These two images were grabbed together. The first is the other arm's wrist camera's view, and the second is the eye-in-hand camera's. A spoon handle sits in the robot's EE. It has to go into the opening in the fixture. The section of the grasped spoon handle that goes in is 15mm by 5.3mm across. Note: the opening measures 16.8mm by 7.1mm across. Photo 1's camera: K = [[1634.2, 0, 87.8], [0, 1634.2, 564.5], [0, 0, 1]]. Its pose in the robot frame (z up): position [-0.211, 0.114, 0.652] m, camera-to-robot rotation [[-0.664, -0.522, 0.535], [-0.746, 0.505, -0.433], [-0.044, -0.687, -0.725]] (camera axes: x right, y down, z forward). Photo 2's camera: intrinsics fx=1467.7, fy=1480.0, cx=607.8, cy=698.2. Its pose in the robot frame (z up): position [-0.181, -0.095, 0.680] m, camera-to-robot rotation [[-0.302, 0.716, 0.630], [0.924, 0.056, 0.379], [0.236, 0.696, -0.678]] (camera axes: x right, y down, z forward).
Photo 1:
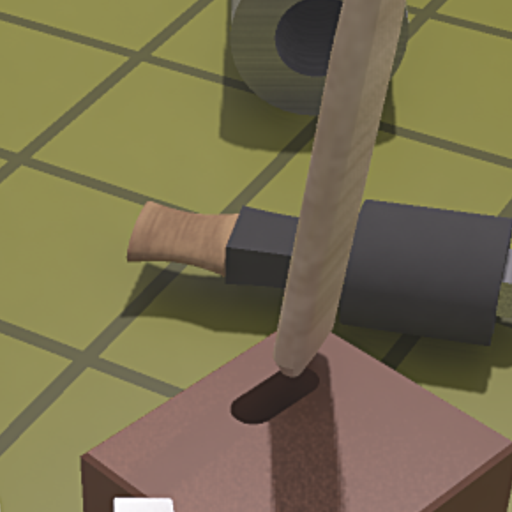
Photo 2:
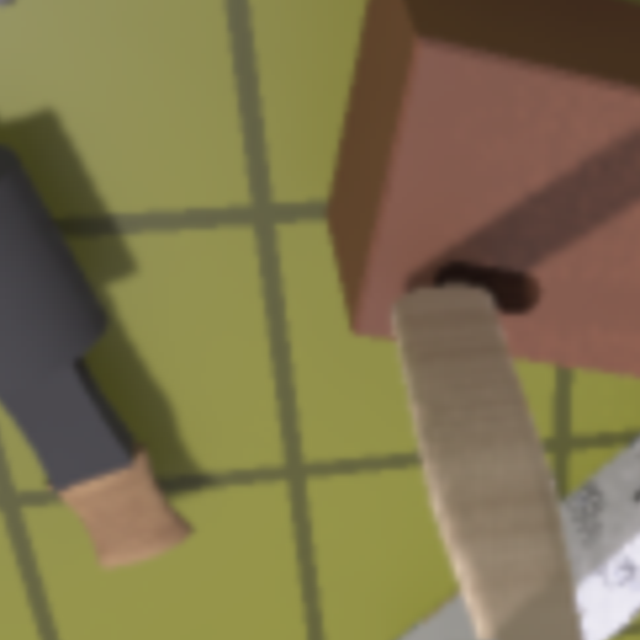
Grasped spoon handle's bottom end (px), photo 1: [299, 360]
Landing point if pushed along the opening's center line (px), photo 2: [437, 292]
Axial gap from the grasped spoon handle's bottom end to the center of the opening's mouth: 2 mm

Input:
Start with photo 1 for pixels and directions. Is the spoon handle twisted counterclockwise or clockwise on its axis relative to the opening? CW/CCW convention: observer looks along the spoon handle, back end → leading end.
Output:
Counterclockwise

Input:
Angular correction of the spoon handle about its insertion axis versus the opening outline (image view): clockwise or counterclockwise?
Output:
clockwise

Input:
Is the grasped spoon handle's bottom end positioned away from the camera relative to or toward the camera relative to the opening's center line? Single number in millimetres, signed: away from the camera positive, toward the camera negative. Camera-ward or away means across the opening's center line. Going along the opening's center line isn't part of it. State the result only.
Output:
7
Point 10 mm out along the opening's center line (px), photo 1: [277, 344]
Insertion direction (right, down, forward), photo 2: [-0.24, -0.70, 0.68]
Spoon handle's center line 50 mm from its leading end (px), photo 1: [358, 77]
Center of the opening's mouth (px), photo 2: [487, 288]
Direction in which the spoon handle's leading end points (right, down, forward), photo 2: [-0.20, -0.62, 0.76]

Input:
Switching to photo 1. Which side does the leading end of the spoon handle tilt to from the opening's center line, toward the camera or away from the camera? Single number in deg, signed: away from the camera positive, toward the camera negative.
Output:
1
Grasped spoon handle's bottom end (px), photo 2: [439, 297]
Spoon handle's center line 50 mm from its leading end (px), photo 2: [486, 470]

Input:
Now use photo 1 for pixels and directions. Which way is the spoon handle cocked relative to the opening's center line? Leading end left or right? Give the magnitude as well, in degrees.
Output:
Left, 6 degrees

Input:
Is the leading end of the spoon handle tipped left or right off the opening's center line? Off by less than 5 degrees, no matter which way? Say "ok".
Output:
Left
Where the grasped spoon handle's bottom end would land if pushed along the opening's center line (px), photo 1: [298, 367]
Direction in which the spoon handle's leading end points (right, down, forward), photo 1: [-0.06, 0.67, 0.74]
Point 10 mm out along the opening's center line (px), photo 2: [500, 324]
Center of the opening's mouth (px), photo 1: [275, 394]

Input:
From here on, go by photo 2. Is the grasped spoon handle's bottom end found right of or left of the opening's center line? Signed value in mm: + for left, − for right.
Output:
7

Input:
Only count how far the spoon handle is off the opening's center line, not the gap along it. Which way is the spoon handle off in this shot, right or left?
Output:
It's off to the left.
